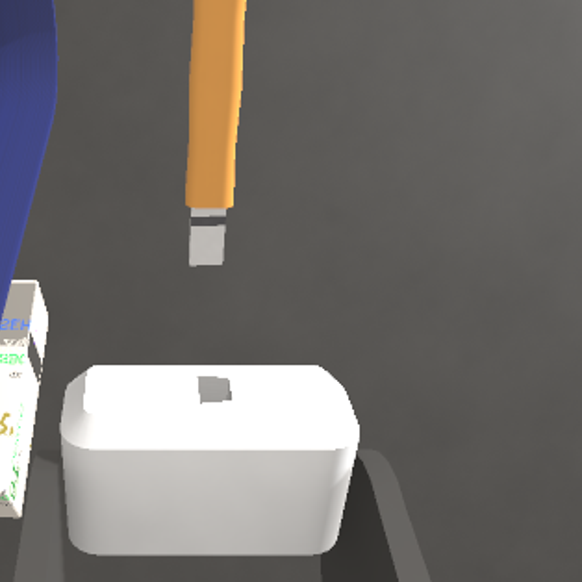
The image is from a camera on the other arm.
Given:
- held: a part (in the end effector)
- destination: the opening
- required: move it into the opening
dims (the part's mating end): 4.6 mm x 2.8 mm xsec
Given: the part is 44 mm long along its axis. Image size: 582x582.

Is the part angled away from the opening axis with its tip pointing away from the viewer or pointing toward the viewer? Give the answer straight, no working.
Toward
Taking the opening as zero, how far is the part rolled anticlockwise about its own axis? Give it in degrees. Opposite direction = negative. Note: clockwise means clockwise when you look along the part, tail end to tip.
-3
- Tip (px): (205, 256)
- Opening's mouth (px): (214, 388)
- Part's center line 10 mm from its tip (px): (211, 133)
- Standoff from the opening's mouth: 14 mm
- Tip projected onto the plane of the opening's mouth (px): (198, 389)
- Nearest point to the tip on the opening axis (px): (223, 256)
